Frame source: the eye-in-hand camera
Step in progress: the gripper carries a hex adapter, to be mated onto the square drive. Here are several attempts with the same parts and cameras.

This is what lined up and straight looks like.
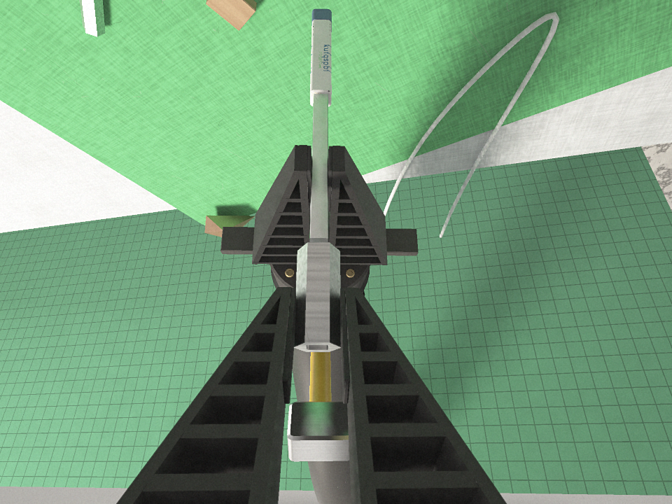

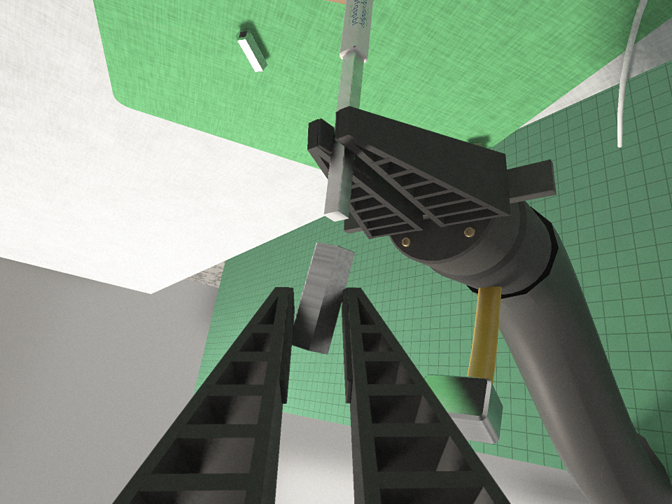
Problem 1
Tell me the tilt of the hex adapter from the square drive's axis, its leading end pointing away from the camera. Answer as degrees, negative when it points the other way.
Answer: -11
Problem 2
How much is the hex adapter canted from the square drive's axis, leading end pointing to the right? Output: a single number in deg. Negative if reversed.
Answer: 9
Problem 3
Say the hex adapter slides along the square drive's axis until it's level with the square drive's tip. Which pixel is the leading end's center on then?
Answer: [338, 218]
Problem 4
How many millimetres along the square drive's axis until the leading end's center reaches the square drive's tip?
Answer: 11 mm

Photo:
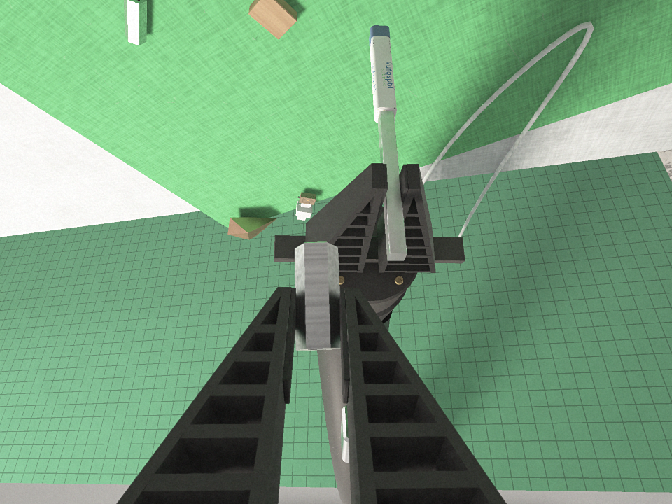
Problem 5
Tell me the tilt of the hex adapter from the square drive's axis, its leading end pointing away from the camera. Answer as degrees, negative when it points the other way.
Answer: -10
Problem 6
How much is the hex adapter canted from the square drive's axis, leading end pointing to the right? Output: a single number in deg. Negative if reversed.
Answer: -1
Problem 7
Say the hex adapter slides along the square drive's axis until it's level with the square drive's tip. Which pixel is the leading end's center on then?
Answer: [316, 243]
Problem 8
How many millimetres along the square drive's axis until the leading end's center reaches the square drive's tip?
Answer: 1 mm

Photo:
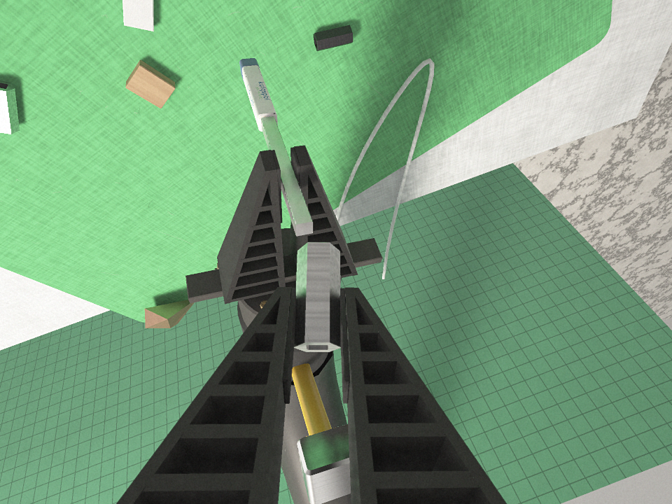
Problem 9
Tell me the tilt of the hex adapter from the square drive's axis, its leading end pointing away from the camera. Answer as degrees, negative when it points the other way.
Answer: -10
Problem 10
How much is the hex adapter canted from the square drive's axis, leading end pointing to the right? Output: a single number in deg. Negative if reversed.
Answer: 18
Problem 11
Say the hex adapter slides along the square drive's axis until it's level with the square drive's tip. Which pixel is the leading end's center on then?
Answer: [310, 227]
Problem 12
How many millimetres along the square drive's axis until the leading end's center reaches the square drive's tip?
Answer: 11 mm
